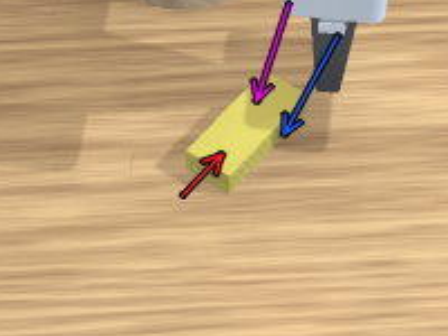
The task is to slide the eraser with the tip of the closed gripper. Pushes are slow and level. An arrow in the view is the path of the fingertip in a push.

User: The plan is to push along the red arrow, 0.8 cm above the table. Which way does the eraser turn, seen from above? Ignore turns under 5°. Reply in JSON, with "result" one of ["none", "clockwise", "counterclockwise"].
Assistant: {"result": "none"}
